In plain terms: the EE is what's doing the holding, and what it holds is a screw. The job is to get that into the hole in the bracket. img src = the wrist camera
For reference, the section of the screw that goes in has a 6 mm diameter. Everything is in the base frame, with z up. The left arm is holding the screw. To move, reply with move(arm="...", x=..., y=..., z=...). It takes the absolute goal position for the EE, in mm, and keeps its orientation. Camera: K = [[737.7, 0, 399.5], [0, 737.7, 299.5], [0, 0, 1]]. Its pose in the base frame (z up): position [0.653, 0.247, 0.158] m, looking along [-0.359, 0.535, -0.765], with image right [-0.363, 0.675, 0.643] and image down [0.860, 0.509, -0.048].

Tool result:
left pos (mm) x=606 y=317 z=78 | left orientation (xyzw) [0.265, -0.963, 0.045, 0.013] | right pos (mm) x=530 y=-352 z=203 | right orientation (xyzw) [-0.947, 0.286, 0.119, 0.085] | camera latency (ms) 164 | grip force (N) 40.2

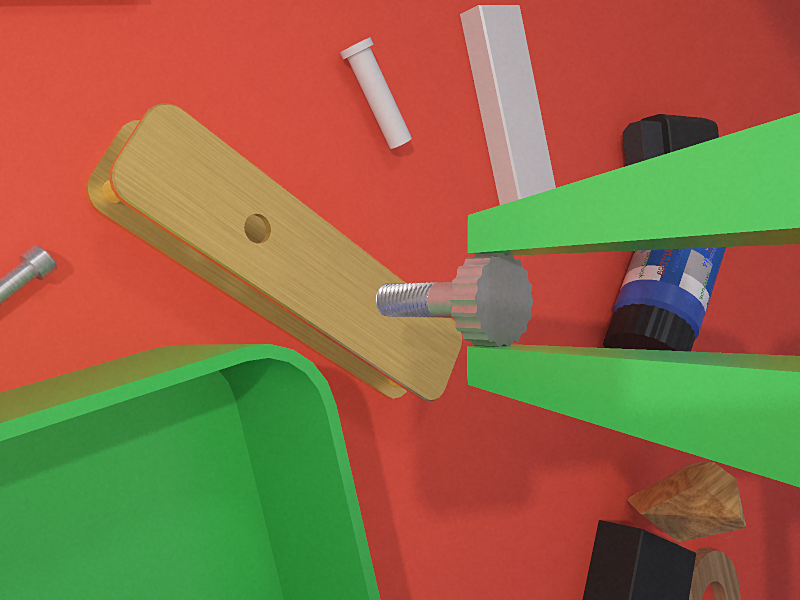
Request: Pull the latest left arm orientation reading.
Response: [0.265, -0.963, 0.045, 0.013]
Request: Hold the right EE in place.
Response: move(arm="right", x=530, y=-352, z=203)
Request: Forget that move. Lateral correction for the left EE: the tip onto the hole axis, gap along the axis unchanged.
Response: move(arm="left", x=592, y=306, z=78)
